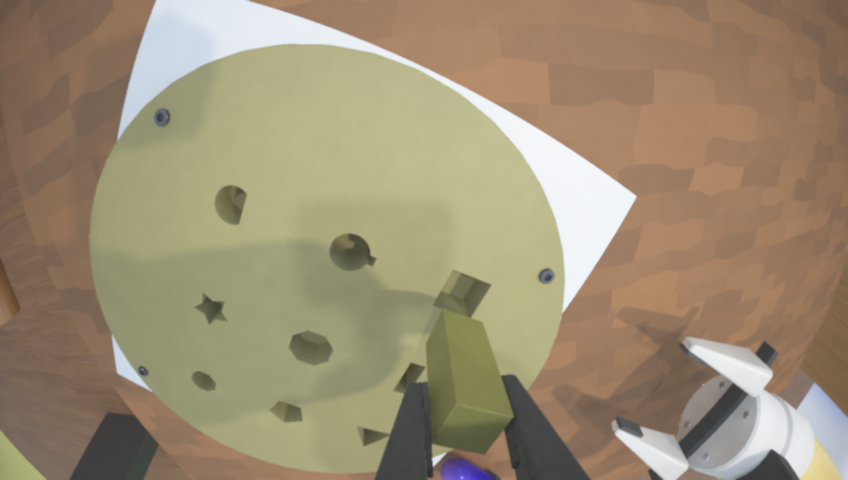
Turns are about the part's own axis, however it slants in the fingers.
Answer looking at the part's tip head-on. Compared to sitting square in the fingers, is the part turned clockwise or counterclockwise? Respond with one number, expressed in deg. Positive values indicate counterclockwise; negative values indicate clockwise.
25.4
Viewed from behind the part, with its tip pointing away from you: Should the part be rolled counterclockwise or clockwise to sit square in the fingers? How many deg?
25.4° counterclockwise
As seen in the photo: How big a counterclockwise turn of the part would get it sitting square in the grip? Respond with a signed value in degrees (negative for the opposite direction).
25.4
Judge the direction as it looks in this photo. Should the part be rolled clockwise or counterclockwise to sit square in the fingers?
counterclockwise
